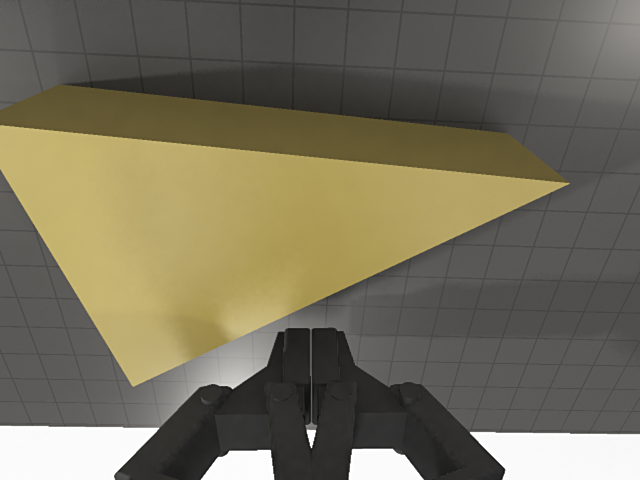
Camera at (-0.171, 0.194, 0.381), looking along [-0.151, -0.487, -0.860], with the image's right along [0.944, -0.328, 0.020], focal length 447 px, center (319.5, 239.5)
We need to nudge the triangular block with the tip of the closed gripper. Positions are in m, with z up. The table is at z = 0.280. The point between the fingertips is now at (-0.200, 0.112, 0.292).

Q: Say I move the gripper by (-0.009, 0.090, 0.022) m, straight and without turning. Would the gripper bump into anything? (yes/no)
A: yes
